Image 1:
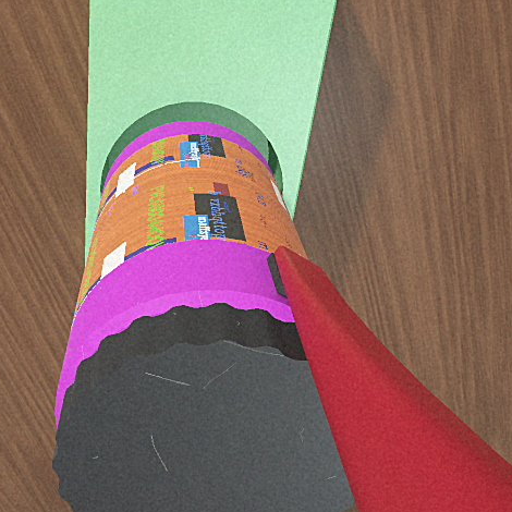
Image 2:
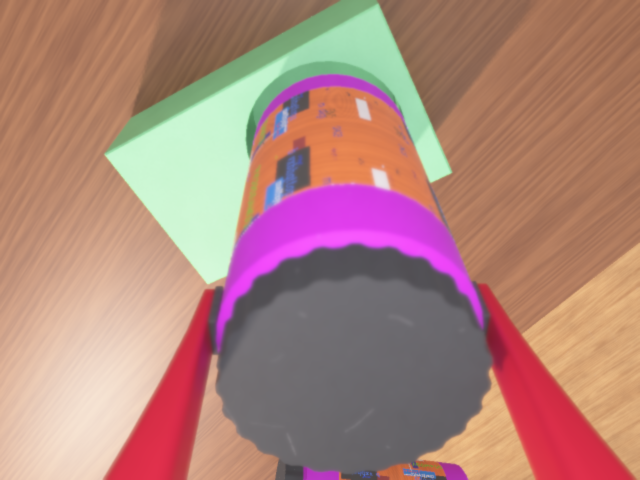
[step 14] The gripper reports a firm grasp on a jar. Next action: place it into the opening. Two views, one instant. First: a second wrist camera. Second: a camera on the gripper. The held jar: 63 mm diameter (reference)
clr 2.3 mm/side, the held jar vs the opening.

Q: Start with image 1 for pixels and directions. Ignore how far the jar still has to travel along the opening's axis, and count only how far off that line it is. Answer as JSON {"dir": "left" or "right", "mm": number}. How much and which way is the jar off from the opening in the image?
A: {"dir": "left", "mm": 1}
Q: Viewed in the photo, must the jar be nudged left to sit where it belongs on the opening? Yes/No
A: No
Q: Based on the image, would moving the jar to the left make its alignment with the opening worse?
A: Yes
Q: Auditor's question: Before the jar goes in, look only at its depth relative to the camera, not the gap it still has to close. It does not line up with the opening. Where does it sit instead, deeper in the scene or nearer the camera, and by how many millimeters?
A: Deeper in the scene, 1 mm
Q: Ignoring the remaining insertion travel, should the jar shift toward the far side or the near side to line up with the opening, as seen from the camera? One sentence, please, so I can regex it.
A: It should shift toward the near side.
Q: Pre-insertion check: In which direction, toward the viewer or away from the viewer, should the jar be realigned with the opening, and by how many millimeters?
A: Toward the viewer, 1 mm
